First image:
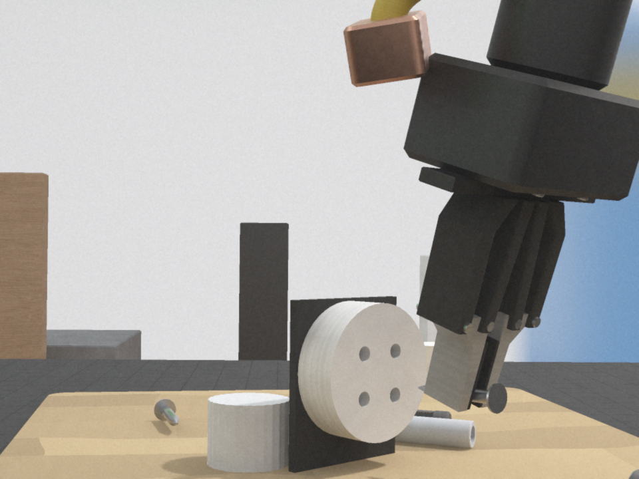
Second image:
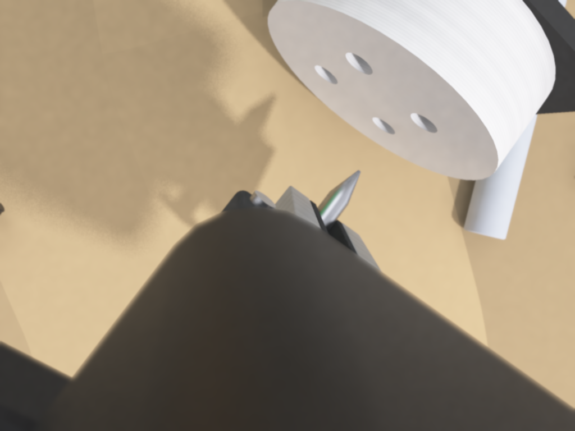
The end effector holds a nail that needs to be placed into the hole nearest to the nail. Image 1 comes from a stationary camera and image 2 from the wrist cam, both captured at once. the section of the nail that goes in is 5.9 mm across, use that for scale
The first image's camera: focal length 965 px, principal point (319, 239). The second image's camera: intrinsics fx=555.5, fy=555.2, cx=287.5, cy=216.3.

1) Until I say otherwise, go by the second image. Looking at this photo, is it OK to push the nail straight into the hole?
No. Move the nail 1.8 mm left and 4.9 mm to the far side. Then slide it straight in.
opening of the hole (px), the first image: (395, 395)
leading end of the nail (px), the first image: (418, 387)
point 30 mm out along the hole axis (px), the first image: (443, 403)
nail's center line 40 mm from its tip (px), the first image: (486, 396)
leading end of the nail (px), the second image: (359, 171)
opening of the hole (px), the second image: (383, 125)
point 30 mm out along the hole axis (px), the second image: (318, 216)
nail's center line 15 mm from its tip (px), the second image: (324, 217)
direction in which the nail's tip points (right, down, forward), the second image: [0.61, -0.79, 0.09]
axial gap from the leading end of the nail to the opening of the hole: 14.8 mm
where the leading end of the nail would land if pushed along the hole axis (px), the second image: (392, 125)
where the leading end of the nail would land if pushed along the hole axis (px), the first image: (395, 383)
